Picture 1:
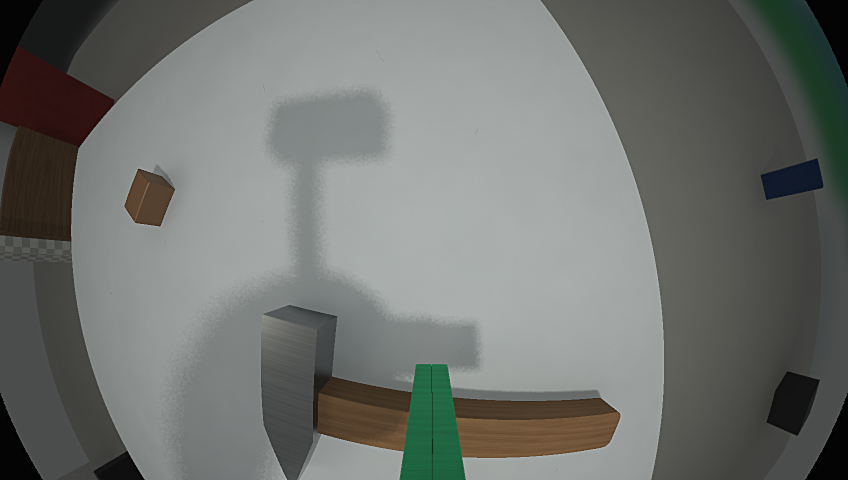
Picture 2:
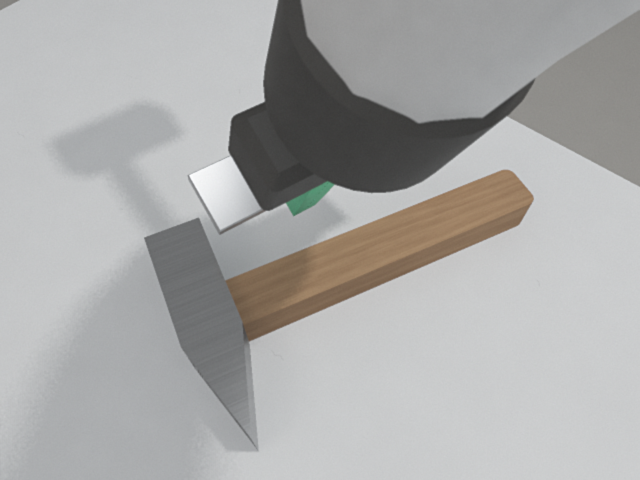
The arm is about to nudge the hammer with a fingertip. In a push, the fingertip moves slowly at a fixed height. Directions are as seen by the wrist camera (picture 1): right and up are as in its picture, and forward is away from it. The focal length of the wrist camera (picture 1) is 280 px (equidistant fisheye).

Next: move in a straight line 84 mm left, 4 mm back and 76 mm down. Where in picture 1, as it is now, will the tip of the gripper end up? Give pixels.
(288, 467)

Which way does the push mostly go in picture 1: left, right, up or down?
left

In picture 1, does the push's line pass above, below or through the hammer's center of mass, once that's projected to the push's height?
Below it

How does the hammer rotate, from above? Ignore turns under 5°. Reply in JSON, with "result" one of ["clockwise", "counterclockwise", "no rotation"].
{"result": "clockwise"}
